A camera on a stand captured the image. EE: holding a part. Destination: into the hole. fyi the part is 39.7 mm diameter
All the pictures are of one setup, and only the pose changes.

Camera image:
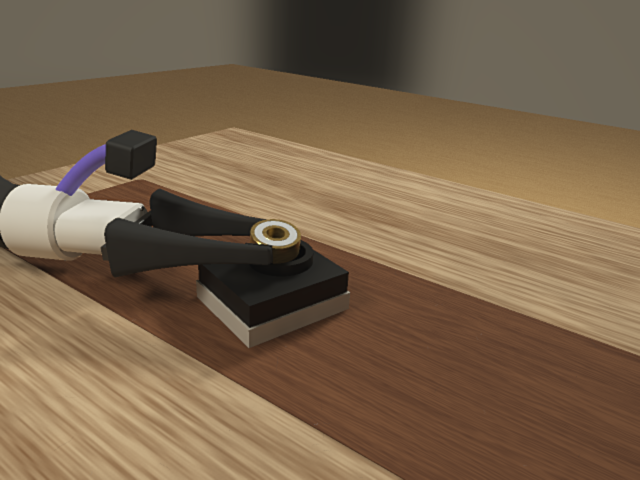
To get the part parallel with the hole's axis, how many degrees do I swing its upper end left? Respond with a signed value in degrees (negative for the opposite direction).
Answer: 4
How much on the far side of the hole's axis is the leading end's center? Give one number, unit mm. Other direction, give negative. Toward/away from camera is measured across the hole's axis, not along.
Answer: -4.8

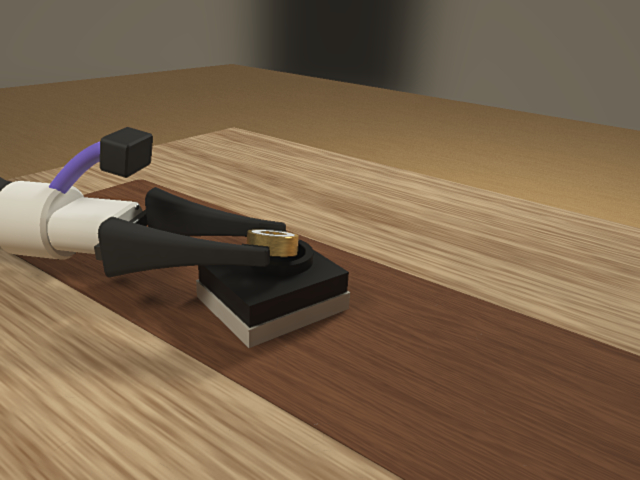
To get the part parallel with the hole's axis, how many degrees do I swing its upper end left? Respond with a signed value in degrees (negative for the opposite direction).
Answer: 4
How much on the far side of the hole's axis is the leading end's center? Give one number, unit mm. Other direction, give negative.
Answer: -15.8

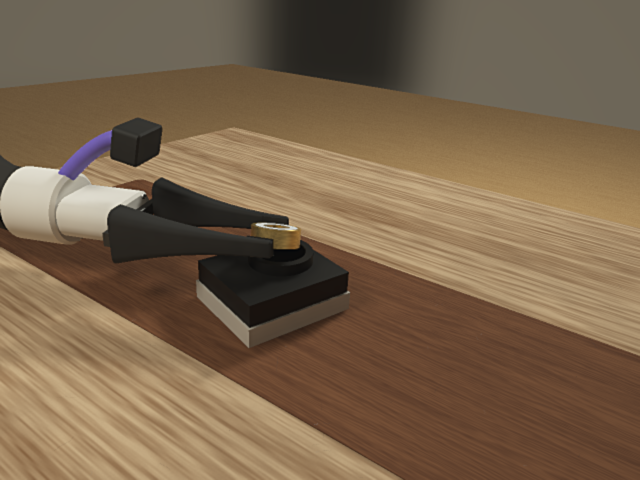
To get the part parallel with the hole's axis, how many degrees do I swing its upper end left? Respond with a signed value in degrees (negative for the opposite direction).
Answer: 4
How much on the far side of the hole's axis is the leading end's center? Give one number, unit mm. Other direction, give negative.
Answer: -1.9

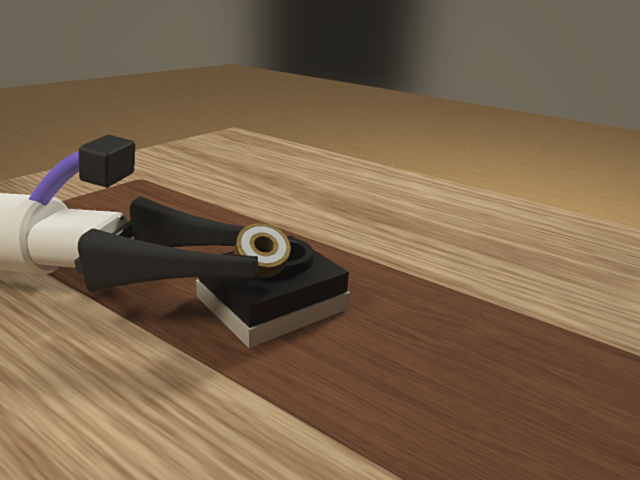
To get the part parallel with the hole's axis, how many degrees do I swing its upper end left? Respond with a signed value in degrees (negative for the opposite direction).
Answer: 12
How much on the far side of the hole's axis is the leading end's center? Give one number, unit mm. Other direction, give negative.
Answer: -29.7

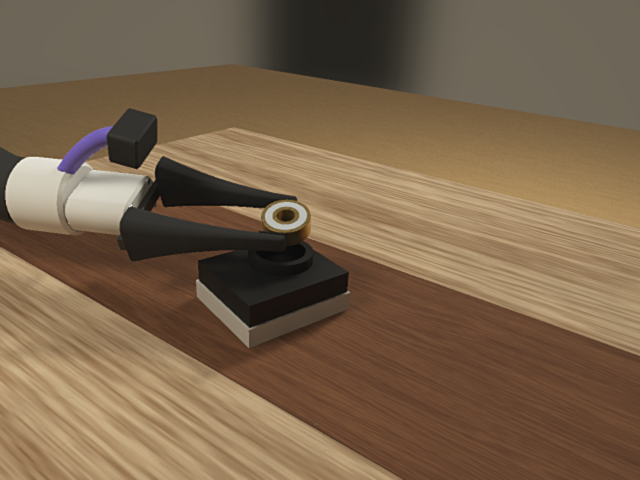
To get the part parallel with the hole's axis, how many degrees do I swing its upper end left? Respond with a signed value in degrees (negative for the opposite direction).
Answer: -4
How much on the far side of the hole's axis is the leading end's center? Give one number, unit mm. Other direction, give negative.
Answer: 10.1

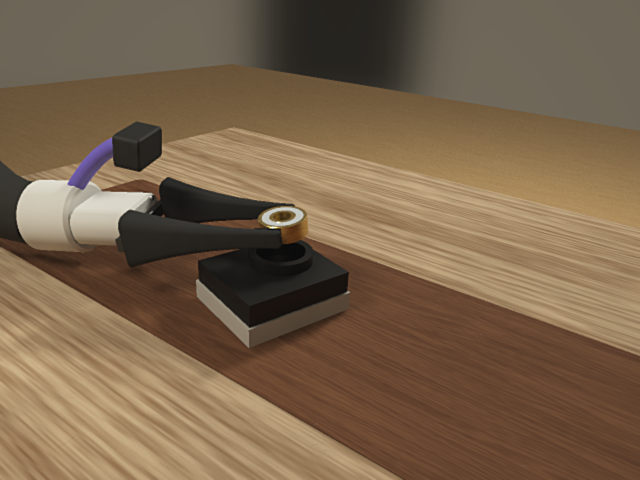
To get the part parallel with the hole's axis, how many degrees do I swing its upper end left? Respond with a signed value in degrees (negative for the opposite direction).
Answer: -7
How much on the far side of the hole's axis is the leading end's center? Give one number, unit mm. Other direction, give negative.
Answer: 8.1

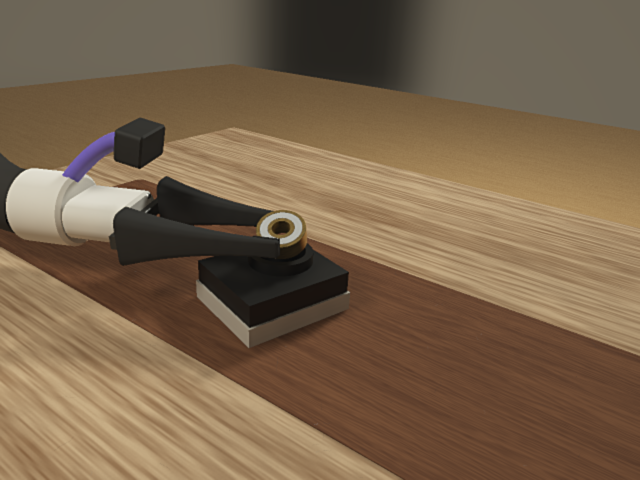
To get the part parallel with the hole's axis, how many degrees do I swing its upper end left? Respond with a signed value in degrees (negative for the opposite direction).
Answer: -6
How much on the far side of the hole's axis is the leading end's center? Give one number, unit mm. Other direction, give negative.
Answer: 1.9
